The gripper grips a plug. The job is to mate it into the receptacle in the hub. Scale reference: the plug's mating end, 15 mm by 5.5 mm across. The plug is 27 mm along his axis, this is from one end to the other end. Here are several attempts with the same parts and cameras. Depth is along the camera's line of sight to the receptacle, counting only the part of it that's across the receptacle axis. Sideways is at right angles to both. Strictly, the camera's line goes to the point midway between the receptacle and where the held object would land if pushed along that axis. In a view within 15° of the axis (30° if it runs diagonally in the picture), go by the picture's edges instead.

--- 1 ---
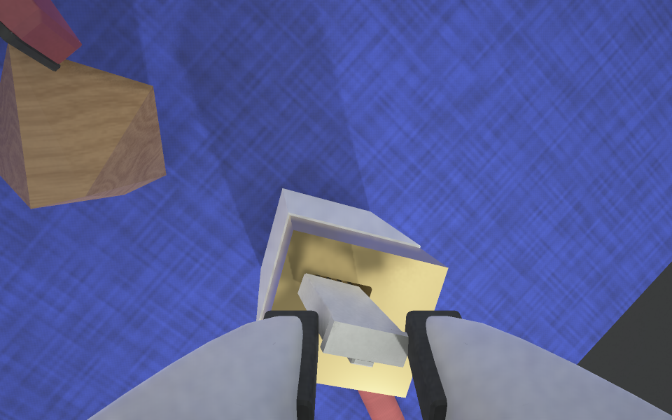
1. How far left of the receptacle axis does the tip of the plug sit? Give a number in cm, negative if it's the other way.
0.22
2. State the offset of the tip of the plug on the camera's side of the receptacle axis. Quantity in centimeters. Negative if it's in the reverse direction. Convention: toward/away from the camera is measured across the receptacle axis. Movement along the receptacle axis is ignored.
0.21
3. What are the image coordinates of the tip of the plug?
[329, 290]

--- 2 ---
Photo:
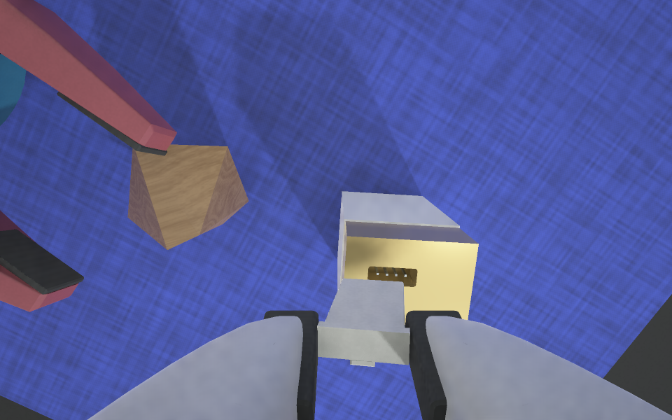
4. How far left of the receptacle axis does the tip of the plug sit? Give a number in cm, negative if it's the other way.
0.64
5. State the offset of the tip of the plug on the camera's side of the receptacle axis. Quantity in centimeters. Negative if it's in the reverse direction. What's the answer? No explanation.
0.97
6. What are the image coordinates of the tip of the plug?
[372, 290]

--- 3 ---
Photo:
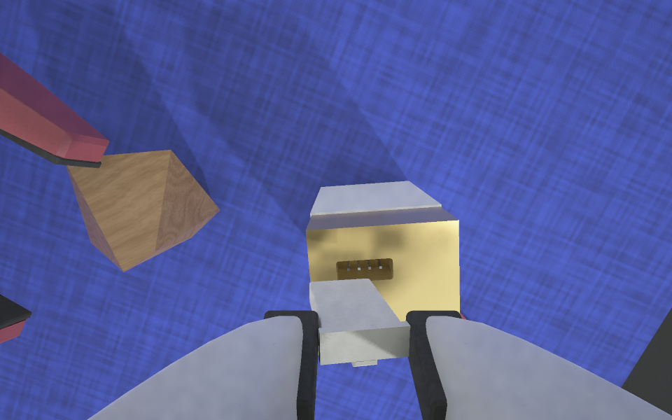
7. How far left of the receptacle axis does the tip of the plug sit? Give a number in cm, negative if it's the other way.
0.68
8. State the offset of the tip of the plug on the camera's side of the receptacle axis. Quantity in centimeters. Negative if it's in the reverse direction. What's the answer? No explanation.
-0.01
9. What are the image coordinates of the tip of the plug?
[339, 290]

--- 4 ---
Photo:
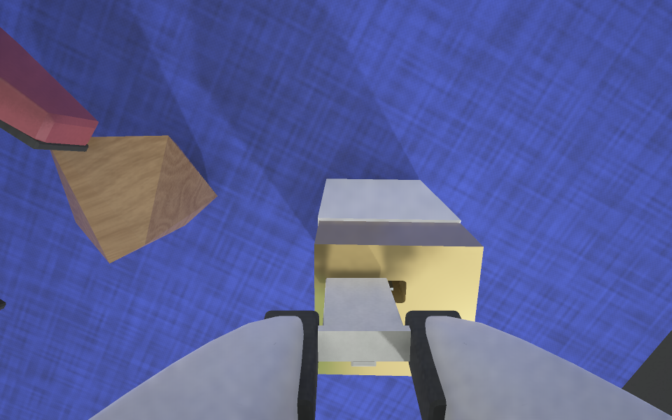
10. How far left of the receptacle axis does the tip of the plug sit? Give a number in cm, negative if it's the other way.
0.45
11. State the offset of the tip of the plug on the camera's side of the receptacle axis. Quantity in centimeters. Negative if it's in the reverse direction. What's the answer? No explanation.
0.27
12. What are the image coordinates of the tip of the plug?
[356, 287]

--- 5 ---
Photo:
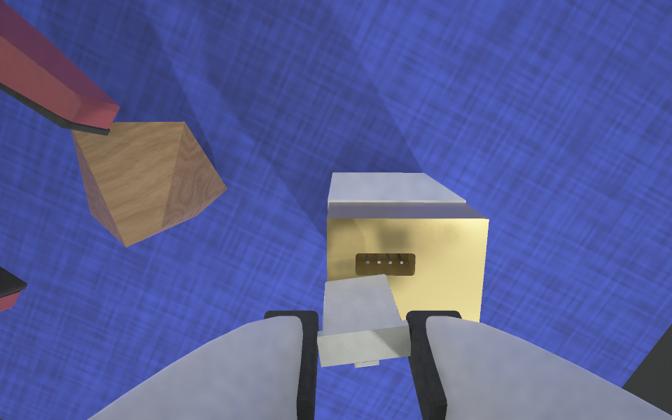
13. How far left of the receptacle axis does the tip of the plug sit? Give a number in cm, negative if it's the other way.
0.82
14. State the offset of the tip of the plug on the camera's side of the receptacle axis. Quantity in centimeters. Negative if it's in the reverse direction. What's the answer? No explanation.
-0.17
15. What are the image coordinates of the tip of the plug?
[356, 287]

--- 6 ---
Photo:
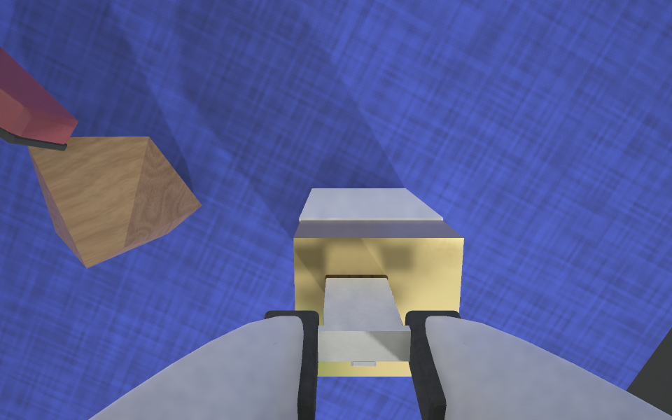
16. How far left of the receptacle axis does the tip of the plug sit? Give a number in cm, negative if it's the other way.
0.00
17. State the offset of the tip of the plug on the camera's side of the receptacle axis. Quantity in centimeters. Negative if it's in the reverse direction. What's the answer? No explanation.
0.00
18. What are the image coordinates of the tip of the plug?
[356, 287]

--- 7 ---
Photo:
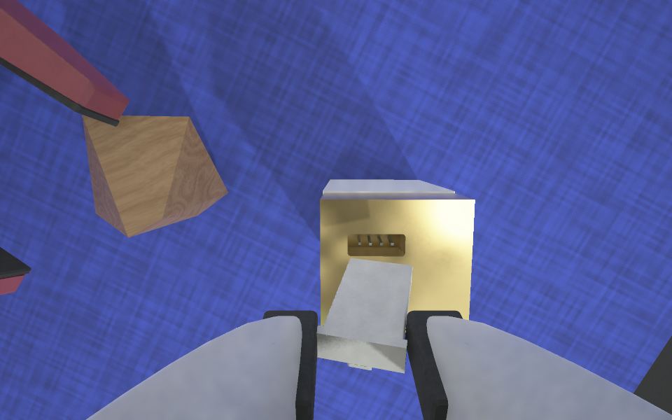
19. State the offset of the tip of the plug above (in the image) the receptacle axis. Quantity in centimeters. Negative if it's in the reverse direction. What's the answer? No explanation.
-0.33
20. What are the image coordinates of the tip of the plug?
[380, 270]

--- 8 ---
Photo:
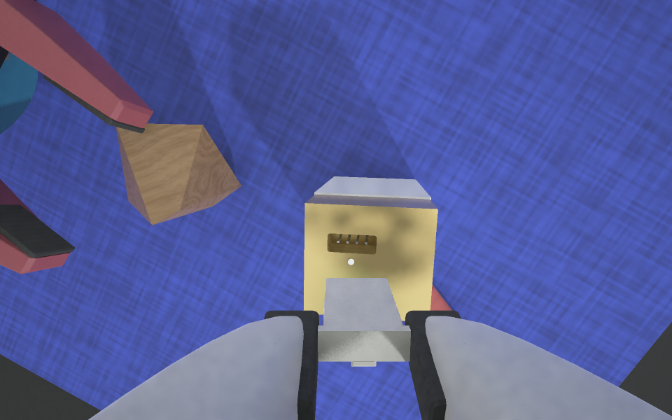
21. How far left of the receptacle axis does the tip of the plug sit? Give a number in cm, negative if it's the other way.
-0.38
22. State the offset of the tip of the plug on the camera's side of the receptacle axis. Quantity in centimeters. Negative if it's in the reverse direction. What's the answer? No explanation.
-0.25
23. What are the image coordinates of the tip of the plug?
[356, 287]
